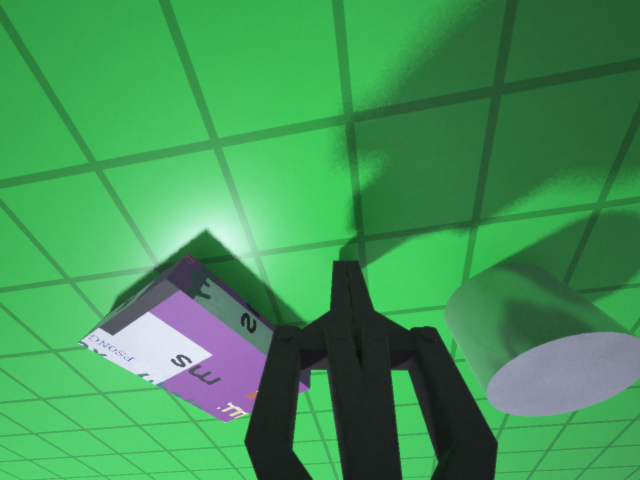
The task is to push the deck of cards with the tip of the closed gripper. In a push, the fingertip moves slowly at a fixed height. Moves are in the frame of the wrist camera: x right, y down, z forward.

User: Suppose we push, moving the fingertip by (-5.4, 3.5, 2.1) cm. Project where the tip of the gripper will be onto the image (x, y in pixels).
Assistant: (235, 333)

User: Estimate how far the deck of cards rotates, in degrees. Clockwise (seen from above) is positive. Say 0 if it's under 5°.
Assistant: 0

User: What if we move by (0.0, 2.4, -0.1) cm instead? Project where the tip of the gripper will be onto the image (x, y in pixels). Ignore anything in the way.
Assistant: (345, 327)
